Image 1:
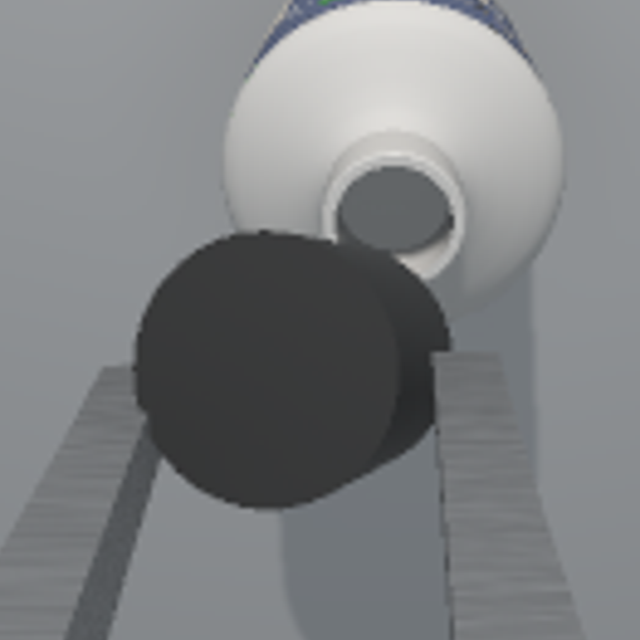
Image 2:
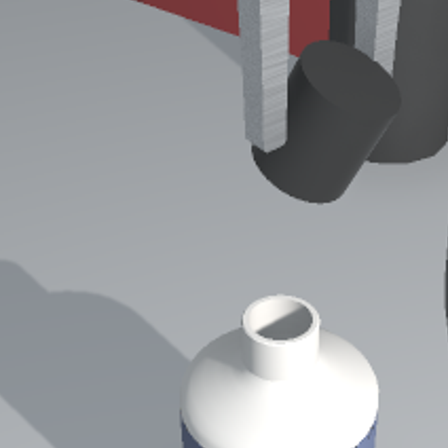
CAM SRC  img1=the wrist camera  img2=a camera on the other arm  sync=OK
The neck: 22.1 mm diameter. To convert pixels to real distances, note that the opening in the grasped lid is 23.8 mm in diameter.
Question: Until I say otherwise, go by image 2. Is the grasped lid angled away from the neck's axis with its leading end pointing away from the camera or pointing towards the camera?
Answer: away
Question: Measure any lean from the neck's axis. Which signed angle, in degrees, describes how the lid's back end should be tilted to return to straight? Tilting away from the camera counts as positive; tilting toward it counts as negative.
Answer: +9°
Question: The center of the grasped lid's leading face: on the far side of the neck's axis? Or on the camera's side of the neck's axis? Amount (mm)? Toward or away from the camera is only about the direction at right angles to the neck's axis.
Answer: 5 mm to the far side
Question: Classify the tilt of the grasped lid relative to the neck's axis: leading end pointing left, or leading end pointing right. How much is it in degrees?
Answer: 23° left
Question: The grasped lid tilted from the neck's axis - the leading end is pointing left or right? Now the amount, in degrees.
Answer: 23° left
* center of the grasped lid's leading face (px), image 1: (340, 358)
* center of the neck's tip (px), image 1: (394, 223)
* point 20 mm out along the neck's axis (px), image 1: (394, 268)
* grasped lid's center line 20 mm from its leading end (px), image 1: (291, 366)
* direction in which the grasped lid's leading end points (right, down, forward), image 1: [0.21, -0.04, 0.98]
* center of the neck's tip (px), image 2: (280, 318)
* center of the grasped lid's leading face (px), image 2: (299, 164)
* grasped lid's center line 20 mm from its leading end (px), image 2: (333, 109)
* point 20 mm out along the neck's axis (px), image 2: (281, 262)
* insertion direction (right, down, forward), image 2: [-0.06, 0.79, 0.61]
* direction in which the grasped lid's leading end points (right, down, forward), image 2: [-0.46, 0.62, 0.64]
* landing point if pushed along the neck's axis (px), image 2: (296, 308)
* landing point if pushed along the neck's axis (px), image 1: (351, 228)
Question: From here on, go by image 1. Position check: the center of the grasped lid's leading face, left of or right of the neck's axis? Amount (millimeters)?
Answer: 6 mm left
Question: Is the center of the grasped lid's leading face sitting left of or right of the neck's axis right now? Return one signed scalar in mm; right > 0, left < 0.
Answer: -6
